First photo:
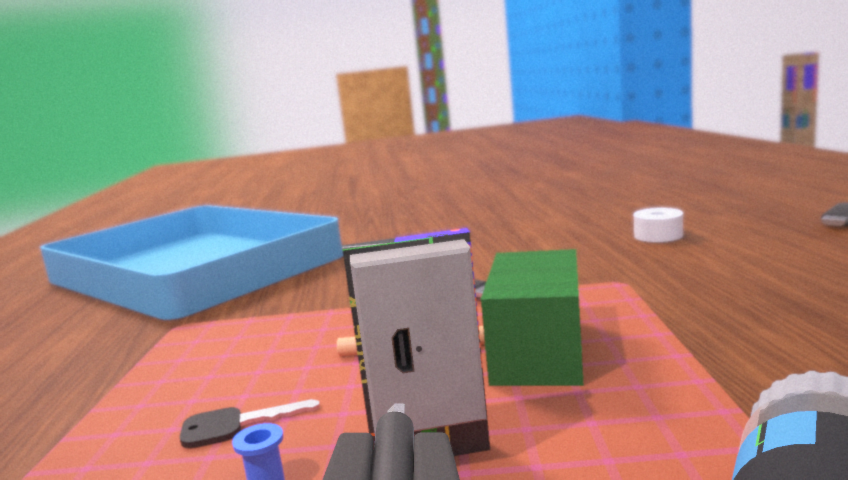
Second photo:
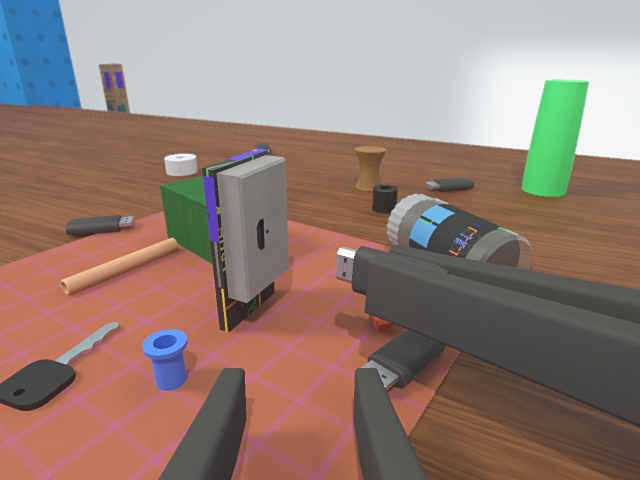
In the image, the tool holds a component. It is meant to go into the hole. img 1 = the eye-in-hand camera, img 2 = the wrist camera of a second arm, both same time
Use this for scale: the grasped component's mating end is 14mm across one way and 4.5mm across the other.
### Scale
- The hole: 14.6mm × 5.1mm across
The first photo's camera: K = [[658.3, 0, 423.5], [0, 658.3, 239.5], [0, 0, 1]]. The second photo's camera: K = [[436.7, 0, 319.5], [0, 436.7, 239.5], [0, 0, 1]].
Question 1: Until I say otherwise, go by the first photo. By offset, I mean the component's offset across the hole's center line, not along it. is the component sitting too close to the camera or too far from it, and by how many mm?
too far from the camera, 2.0 mm

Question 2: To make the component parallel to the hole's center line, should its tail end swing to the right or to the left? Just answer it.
Right

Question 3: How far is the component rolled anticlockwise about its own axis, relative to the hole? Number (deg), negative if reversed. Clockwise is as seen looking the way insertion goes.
-7

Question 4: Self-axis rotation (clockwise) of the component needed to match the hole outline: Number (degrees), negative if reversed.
-7
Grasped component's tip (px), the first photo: x=396, y=427
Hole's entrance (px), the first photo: x=402, y=351
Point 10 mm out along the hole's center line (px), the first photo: x=405, y=364
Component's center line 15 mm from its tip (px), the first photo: x=394, y=460
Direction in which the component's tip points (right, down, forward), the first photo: [-0.01, -0.25, 0.97]
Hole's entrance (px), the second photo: x=260, y=235
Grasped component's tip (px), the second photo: x=338, y=263
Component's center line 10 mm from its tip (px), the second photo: x=359, y=269
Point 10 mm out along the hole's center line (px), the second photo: x=279, y=239
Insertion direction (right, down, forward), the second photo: [-0.90, -0.18, 0.41]
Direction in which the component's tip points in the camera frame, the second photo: [-0.84, -0.22, 0.50]
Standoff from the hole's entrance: 42.4 mm
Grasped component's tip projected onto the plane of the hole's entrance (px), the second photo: x=253, y=244
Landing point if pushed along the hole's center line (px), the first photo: x=385, y=360
